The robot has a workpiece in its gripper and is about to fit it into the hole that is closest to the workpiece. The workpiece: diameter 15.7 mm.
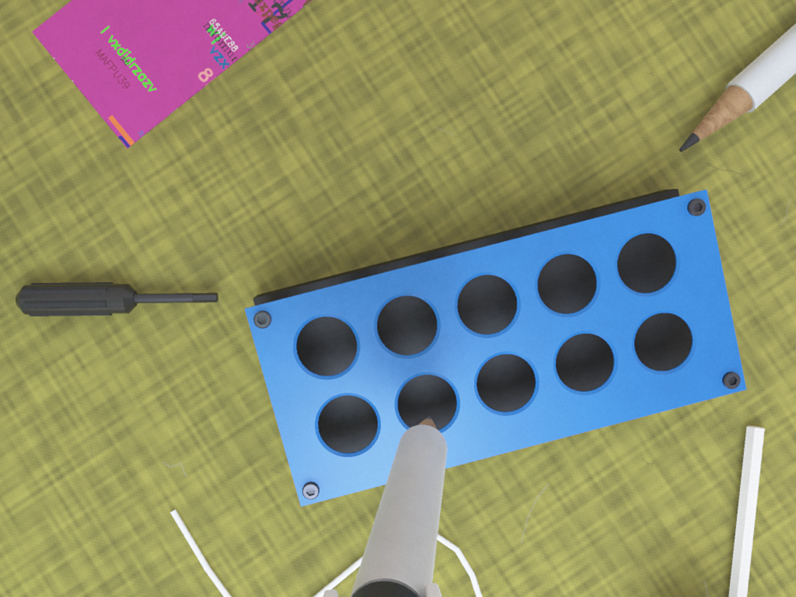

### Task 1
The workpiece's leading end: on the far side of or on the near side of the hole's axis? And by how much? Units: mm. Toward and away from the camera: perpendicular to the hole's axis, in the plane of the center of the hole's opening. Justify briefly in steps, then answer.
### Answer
Leading end at (429, 418), hole at (427, 404)
Gap along the axis ≈ 13.5 mm
Pushed straight in, it lands at (426, 408)
Its miss has a component of 3.5 px to the far side
Scale that way ≈ 2.53 px/mm
Offset = 3.5 / 2.53 = 1.4 mm
Final answer: far side, 1.4 mm
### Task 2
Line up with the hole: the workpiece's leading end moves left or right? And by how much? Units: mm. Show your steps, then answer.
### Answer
Leading end at (429, 418), hole at (427, 404)
Gap along the axis ≈ 13.5 mm
Pushed straight in, it lands at (426, 408)
Its miss has a component of 2.3 px left
Scale that way ≈ 2.6 px/mm
Offset = 2.3 / 2.6 = 0.9 mm
Final answer: right, 0.9 mm
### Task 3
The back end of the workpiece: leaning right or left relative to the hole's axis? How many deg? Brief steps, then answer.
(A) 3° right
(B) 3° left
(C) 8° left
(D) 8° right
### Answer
Leading end at (429, 418)
50 mm back along its center line: (419, 465)
If it were straight, that would be at (443, 464)
The difference has a component of 23.7 px left
At about 3.32 px/mm, that's 23.7 / 3.32 = 7.1 mm
Its back end leans asin(7.1 / 50) = 8° that way, so its leading end points right
Final answer: C
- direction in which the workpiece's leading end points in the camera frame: [0.10, -0.13, 0.99]
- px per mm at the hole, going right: 2.6
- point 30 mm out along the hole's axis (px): (434, 427)
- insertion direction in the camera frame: [-0.05, -0.12, 0.99]
